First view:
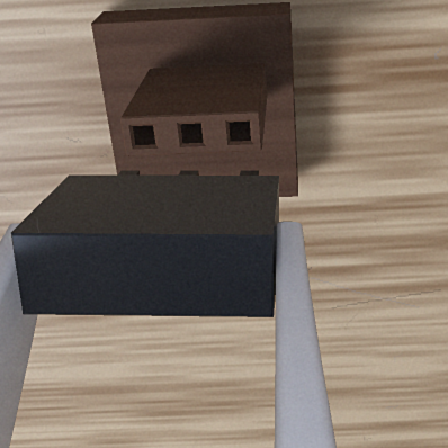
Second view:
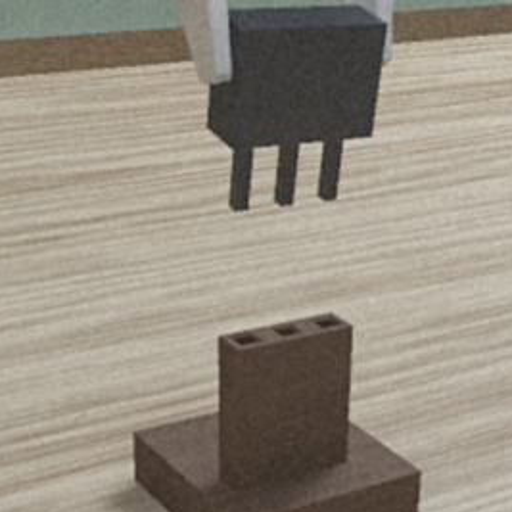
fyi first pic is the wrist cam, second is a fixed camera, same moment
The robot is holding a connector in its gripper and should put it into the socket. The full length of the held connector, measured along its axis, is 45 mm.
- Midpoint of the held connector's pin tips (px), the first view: (190, 179)
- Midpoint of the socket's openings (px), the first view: (191, 134)
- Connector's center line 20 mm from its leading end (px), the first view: (173, 214)
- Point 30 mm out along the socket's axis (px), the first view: (173, 188)
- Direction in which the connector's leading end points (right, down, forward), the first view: [0.04, -0.35, 0.94]
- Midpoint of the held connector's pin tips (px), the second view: (283, 203)
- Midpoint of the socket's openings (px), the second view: (286, 330)
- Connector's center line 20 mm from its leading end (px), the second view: (291, 123)
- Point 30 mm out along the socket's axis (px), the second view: (289, 217)
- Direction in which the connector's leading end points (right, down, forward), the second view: [-0.16, 0.82, 0.55]
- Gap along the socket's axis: 36 mm
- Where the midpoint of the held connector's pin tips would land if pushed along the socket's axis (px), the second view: (280, 339)
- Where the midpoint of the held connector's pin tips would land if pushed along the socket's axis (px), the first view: (208, 116)
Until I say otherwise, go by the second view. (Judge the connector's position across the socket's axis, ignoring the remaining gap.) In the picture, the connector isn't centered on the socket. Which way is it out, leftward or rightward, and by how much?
Leftward, 2 mm
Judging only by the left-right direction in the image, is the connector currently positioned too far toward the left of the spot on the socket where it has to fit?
Yes
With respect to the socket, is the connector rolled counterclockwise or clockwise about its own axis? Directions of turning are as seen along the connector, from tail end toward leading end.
Clockwise
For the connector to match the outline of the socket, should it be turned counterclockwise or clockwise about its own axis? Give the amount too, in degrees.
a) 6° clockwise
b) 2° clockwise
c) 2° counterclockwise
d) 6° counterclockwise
c
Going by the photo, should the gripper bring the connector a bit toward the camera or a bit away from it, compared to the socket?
A bit away from the camera, 6 mm.
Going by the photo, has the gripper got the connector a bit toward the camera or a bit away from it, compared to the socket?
A bit toward the camera, 6 mm.
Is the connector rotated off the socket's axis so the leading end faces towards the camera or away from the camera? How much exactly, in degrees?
6° away
